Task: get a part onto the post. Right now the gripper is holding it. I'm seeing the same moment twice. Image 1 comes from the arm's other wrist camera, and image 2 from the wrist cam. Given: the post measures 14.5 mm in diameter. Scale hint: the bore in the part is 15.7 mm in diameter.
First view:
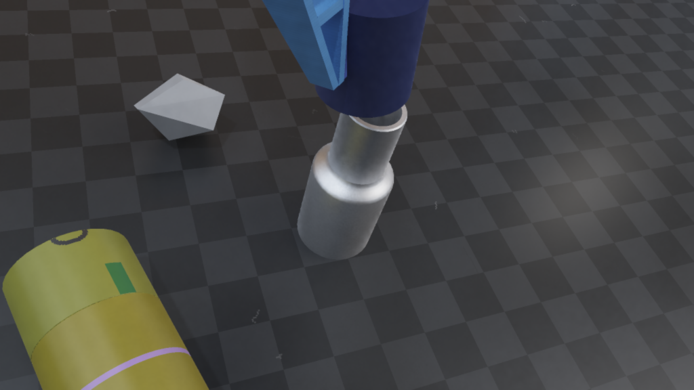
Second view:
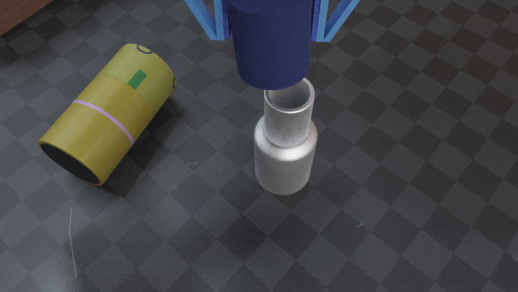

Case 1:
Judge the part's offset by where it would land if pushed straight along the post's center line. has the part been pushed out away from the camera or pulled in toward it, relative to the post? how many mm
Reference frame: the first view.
pulled in toward the camera, 3.7 mm
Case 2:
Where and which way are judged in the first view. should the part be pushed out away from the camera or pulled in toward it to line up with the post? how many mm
pushed out away from the camera, 3.7 mm
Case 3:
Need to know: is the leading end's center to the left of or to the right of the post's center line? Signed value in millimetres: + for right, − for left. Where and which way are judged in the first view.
-4.2
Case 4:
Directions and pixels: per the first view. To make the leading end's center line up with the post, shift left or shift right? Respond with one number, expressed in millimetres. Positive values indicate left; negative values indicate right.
-4.2
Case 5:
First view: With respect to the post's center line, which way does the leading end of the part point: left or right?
Right
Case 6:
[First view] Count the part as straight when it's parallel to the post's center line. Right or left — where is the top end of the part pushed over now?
It is pushed over to the left.
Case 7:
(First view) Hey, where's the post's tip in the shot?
(376, 106)
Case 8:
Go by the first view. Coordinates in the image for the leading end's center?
(362, 85)
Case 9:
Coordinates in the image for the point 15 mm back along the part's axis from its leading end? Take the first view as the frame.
(369, 21)
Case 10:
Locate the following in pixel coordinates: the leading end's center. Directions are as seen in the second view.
(273, 65)
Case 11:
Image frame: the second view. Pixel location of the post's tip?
(289, 91)
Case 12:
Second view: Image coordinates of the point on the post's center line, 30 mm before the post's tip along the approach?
(297, 7)
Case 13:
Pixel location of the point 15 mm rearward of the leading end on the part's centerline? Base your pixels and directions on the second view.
(270, 17)
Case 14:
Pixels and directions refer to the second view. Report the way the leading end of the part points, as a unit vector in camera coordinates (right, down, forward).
[0.08, 0.63, 0.78]
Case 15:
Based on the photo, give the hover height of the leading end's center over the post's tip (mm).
7.6 mm
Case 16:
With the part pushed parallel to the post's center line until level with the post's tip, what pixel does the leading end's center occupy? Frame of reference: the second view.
(272, 83)
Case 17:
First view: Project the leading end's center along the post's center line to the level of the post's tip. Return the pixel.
(354, 111)
